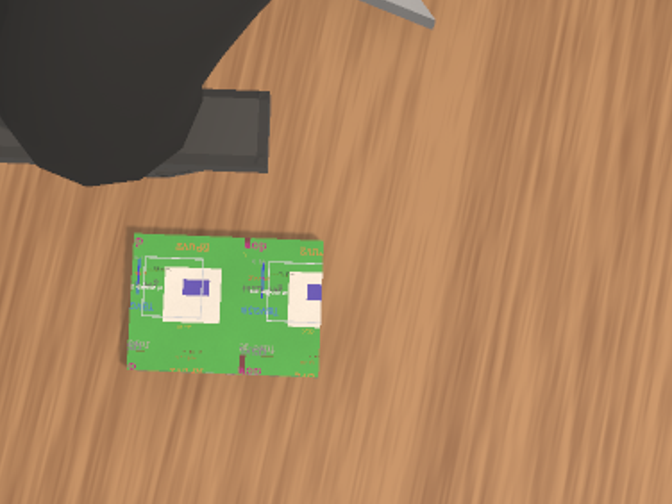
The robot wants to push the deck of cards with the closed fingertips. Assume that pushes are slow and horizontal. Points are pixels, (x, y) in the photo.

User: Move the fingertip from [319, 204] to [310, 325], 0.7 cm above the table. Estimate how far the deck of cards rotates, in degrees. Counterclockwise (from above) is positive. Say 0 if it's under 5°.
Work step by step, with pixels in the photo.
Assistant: In the photo, it goes mostly down.
The center of mass is at [226, 305].
The push's line passes right of the center of mass.
Pushing down, right of the center of mass, turns it clockwise.
Answer: -37
